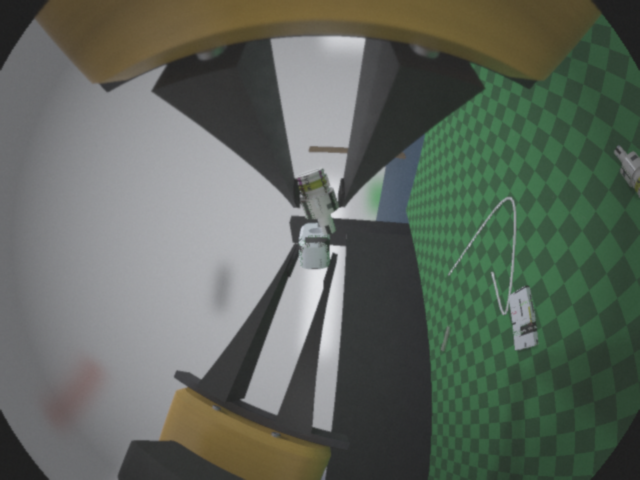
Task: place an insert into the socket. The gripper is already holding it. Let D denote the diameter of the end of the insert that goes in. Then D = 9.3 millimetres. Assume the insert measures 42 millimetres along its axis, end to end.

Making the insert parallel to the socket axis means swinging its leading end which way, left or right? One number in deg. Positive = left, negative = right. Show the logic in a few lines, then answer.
Leading end at (329, 231)
30 mm back along its center line: (315, 190)
If it were straight, that would be at (329, 188)
The difference has a component of 14.5 px left
At about 1.59 px/mm, that's 14.5 / 1.59 = 9.1 mm
Its rear end leans asin(9.1 / 30) = 18° that way, so its leading end points right
=> 18
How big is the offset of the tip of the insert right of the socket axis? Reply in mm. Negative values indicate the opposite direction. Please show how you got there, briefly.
Leading end at (329, 231), socket at (316, 230)
Gap along the axis ≈ 2.4 mm
Pushed straight in, it lands at (329, 234)
Its miss has a component of 13.3 px right
Scale that way ≈ 1.44 px/mm
Offset = 13.3 / 1.44 = 9.2 mm
=> 9.2
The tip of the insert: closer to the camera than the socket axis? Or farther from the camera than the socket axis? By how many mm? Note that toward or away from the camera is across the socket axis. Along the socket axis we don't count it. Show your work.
Leading end at (329, 231), socket at (316, 230)
Gap along the axis ≈ 2.4 mm
Pushed straight in, it lands at (329, 234)
Its miss has a component of 4.1 px closer to the camera
Scale that way ≈ 0.57 px/mm
Offset = 4.1 / 0.57 = 7.2 mm
=> closer, 7.2 mm
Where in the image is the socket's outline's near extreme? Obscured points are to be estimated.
(315, 233)
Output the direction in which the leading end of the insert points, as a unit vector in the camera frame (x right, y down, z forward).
[0.31, 0.86, 0.41]
